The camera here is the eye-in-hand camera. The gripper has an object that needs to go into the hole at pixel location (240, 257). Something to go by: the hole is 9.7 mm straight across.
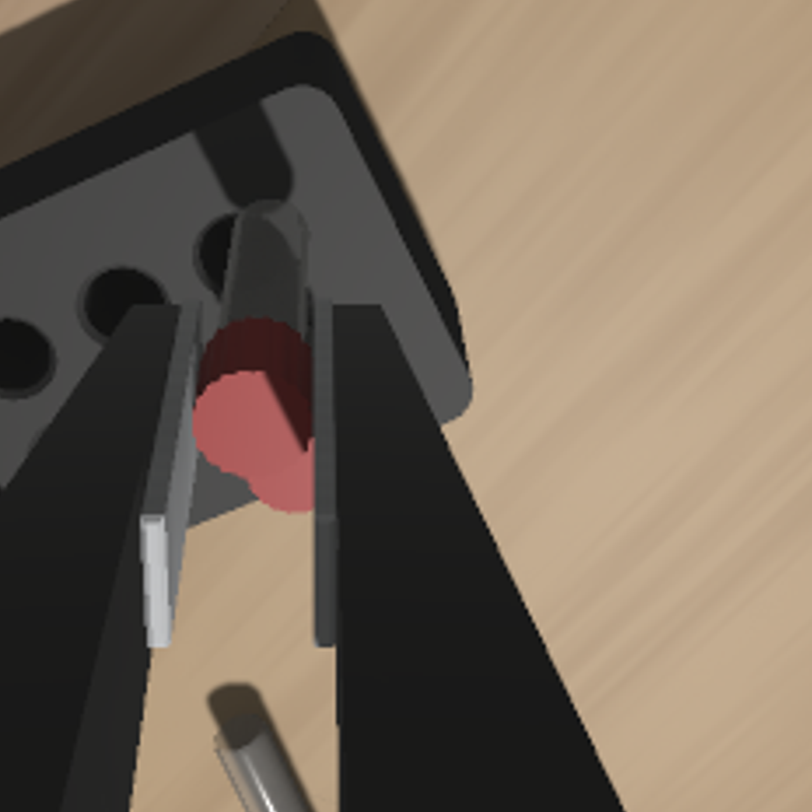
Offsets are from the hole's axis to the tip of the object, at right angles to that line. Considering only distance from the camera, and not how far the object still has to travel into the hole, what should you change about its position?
Move it farther from the camera

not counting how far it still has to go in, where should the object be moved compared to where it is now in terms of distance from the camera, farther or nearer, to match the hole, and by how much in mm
farther, 6.1 mm

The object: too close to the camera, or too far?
Too close

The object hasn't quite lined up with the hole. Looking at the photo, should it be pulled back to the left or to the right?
It should be pulled back to the left.

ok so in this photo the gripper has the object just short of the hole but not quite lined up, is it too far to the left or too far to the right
too far to the right

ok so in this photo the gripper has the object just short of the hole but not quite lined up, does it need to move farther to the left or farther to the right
farther to the left
